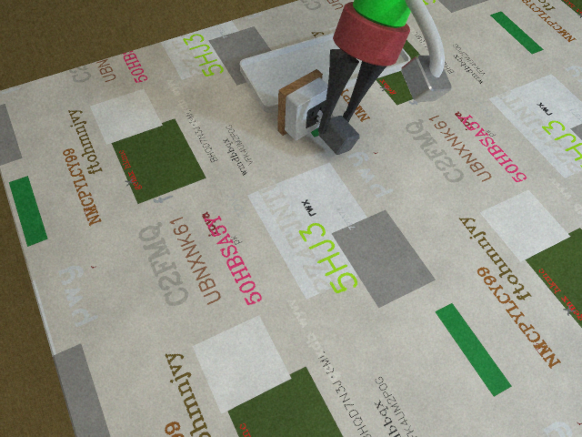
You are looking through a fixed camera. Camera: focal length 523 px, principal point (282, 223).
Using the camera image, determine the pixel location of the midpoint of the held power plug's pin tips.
(319, 114)
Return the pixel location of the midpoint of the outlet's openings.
(316, 114)
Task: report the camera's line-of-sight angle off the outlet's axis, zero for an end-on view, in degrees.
61
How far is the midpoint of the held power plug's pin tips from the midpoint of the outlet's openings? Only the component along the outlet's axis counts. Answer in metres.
0.0049 m
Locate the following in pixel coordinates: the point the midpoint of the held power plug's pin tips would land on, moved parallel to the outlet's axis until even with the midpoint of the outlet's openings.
(317, 111)
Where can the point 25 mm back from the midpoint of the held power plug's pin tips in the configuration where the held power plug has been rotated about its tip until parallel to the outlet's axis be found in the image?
(333, 126)
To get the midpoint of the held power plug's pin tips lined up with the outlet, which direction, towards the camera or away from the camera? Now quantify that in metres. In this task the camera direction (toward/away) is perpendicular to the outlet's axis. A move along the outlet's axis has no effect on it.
Unclear from this view: probably between 0.0050 m towards and 0.0060 m away. I'd look again from closer, or from another side.
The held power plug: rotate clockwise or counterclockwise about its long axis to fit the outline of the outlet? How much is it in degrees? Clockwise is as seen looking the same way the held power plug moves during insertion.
Unclear from this view: somewhere between 10 degrees counterclockwise and 45 degrees counterclockwise. I'd look again from closer, or from another side.
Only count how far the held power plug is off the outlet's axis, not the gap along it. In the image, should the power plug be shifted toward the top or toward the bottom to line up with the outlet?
Toward the bottom
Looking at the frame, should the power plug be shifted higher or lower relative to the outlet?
Lower
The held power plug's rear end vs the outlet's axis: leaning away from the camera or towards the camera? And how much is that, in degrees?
6 degrees away
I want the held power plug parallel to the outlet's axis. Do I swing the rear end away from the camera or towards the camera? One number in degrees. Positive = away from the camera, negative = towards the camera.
-6
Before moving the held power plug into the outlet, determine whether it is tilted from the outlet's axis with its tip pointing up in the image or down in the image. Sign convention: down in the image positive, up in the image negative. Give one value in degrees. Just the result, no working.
-4
